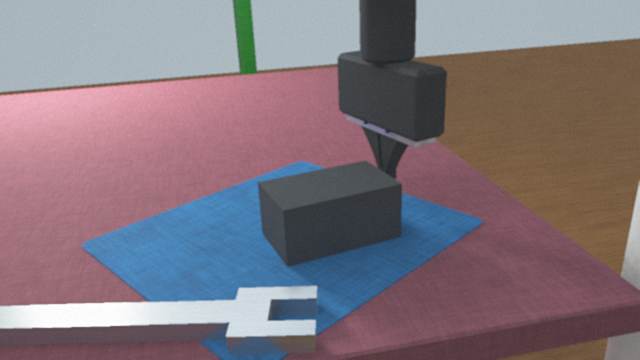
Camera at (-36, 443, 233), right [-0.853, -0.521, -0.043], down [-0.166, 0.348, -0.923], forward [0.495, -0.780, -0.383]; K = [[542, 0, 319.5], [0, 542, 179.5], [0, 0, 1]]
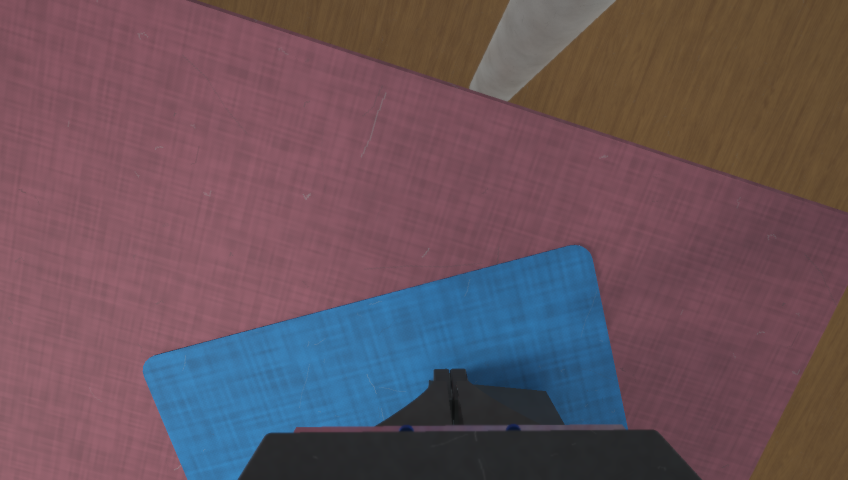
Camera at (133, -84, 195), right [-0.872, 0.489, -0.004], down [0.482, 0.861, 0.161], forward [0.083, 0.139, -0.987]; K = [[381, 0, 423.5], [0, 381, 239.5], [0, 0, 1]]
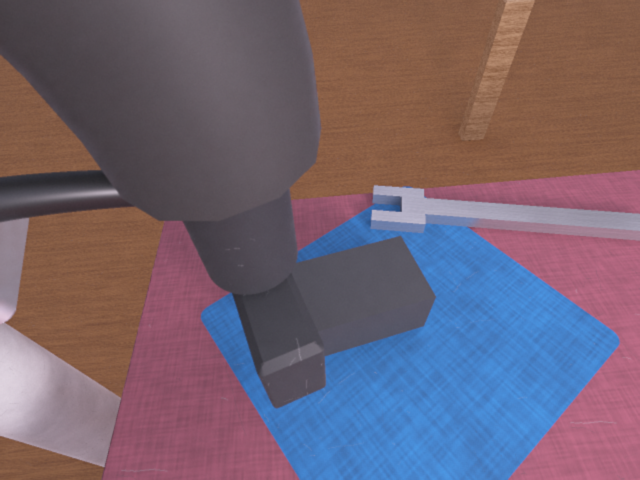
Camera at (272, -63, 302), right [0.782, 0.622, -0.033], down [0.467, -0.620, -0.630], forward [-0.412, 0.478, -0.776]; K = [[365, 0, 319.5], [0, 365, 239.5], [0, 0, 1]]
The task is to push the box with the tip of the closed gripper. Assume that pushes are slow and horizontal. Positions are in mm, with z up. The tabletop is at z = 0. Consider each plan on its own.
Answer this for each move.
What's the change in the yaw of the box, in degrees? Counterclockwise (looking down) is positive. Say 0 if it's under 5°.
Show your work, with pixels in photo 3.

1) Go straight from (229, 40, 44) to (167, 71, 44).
Center of mass: (355, 297)
Path: (373, 346) to (331, 275)
Looking along the push, its line passes 14 mm left of the center of mass.
Pushing on the left turns it clockwise.
Answer: -31

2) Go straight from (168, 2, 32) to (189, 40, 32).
Center of mass: (355, 297)
Path: (278, 344) to (329, 323)
Looking along the push, its line passes 17 mm right of the center of mass.
Pushing on the right turns it counterclockwise.
Answer: 9

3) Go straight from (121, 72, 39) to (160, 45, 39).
Center of mass: (355, 297)
Path: (292, 252) to (306, 296)
Looking along the push, its line passes 41 mm right of the center of mass.
Pushing on the right turns it counterclockwise.
Answer: 26

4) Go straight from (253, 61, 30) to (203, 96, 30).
Center of mass: (355, 297)
Path: (413, 351) to (382, 286)
Looking along the push, its line passes 25 mm right of the center of mass.
Pushing on the right turns it counterclockwise.
Answer: 32

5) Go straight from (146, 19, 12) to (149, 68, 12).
Center of mass: (355, 297)
Path: (277, 324) to (314, 287)
Looking along the push, its line passes 39 mm left of the center of mass.
Pushing on the left turns it clockwise.
Answer: -12
